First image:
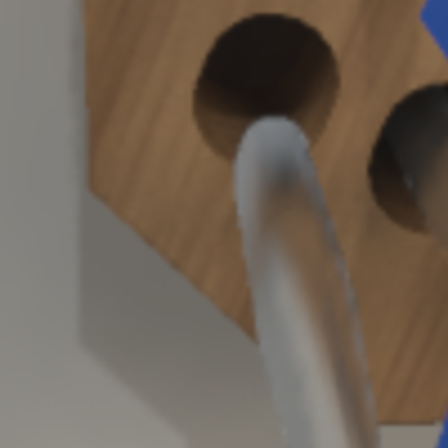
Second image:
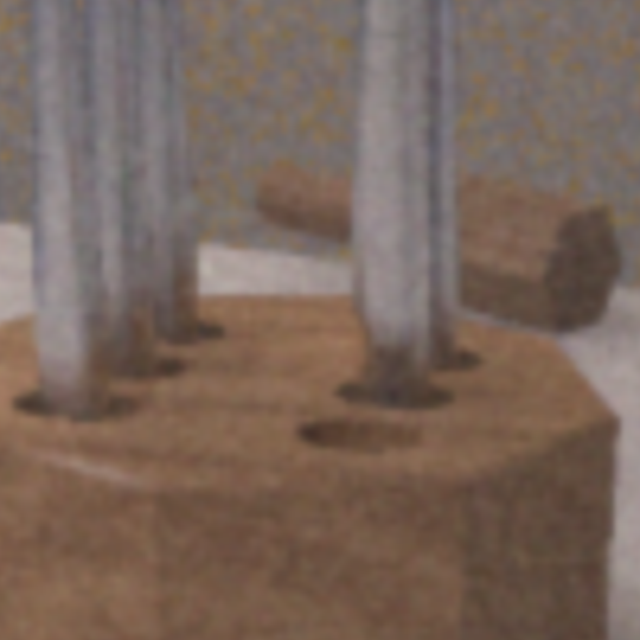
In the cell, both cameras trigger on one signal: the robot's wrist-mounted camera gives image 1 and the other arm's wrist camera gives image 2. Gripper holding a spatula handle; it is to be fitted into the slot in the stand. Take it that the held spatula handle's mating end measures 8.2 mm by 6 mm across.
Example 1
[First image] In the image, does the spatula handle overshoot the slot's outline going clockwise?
No.
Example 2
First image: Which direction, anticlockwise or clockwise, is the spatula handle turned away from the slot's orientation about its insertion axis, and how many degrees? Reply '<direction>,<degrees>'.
anticlockwise,5
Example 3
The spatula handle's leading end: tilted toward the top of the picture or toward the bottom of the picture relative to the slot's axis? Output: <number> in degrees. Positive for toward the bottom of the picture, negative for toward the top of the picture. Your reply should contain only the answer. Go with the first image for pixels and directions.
0
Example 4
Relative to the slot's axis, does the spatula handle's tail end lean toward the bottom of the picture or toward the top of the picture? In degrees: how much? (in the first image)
0 degrees
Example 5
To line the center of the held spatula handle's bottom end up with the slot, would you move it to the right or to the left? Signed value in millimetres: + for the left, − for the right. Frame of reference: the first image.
-0.4
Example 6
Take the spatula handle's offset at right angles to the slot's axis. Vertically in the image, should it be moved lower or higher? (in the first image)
Higher
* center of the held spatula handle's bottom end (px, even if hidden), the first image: x=268, y=152
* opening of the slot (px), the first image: x=266, y=92
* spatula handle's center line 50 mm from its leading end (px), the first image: x=308, y=328
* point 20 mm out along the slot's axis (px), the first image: x=278, y=142
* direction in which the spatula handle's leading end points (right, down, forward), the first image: [-0.09, -0.22, 0.97]
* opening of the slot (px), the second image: x=360, y=434
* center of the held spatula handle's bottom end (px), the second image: x=388, y=343
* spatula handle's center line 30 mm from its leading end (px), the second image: x=391, y=69
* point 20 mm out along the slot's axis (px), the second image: x=361, y=263
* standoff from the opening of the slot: 11.0 mm
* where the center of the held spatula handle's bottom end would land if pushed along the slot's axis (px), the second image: x=387, y=435
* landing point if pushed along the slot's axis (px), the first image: x=261, y=124
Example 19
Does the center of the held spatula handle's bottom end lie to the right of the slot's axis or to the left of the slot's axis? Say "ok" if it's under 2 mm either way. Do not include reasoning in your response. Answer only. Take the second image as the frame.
right
